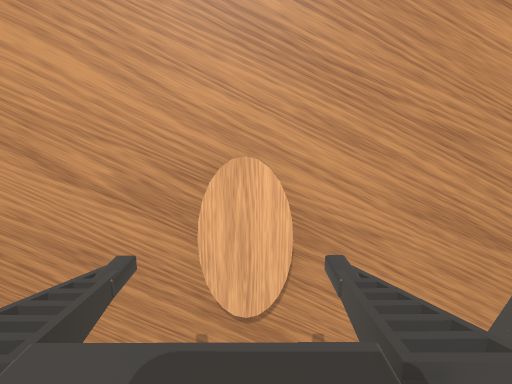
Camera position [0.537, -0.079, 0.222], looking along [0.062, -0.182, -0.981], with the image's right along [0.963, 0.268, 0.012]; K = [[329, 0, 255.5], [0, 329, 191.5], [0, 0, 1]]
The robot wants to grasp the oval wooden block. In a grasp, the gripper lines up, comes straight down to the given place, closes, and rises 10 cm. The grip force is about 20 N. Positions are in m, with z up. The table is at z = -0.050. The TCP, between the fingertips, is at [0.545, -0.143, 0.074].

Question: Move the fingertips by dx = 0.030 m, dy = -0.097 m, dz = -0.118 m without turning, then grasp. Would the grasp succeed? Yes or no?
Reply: No

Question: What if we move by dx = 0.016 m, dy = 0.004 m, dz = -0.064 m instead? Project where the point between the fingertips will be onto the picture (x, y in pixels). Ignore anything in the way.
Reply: [261, 225]

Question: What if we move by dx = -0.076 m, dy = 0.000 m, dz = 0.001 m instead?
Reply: [70, 222]
